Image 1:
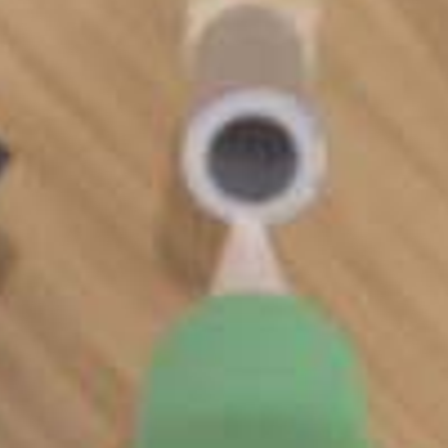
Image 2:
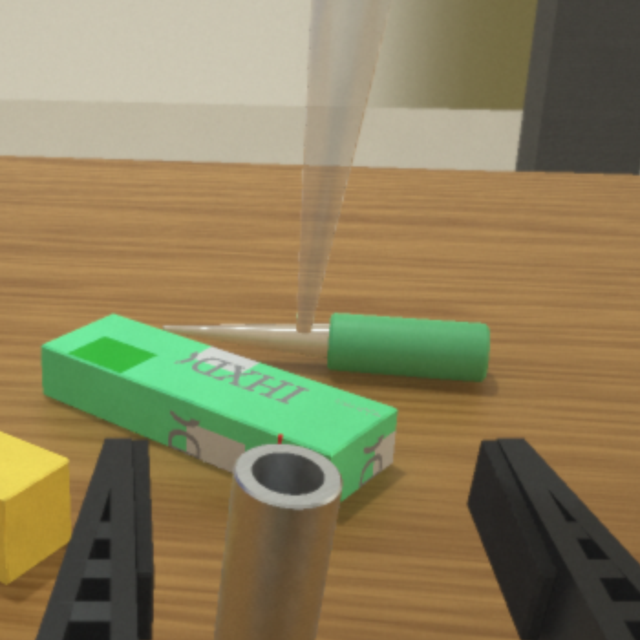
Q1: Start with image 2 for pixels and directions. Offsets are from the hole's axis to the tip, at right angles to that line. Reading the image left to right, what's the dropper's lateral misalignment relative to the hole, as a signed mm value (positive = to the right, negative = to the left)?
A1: -0.8 mm
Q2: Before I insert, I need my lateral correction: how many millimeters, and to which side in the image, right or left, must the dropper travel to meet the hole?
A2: 0.8 mm, right
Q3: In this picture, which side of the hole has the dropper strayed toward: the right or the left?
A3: It has strayed toward the left.
